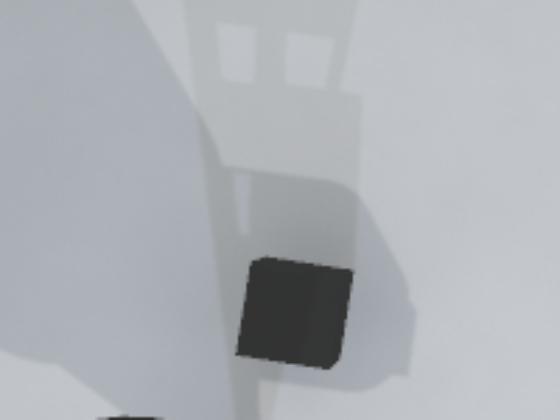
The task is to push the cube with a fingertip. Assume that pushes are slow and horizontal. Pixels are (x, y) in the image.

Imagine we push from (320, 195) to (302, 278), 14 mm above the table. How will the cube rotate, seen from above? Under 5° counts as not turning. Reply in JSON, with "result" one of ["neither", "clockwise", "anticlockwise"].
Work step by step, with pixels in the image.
In the image, it goes mostly down.
The center of mass is at (296, 311).
The push's line passes through the center of mass.
Pushing down, through the center of mass, slides it with almost no turn.
Answer: {"result": "neither"}
